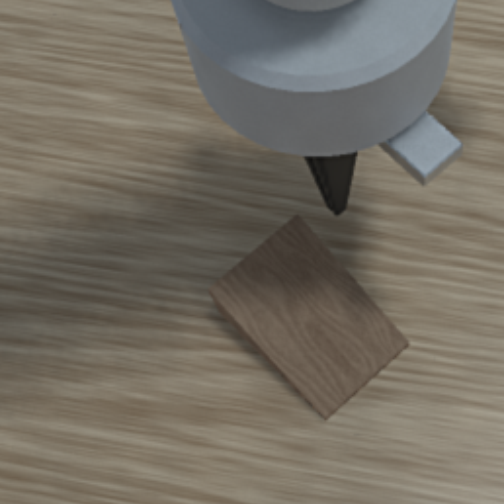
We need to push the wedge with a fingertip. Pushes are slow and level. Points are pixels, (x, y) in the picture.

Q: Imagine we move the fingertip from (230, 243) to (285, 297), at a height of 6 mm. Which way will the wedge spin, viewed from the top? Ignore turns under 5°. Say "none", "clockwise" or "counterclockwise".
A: none
